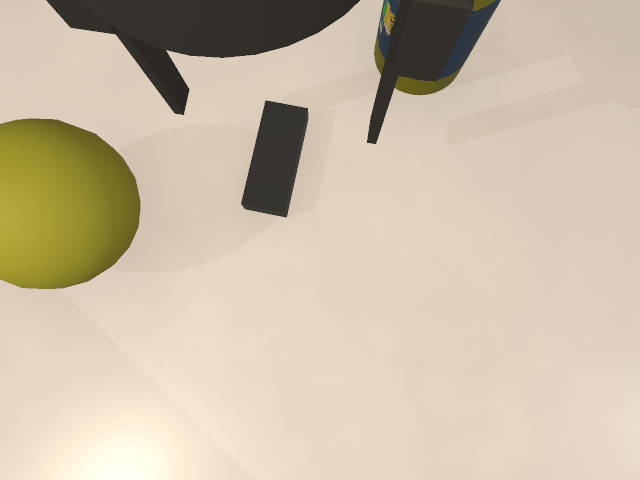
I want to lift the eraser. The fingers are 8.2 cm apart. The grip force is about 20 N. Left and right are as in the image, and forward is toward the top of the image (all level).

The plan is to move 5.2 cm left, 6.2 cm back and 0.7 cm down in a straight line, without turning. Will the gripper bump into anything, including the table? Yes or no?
Yes
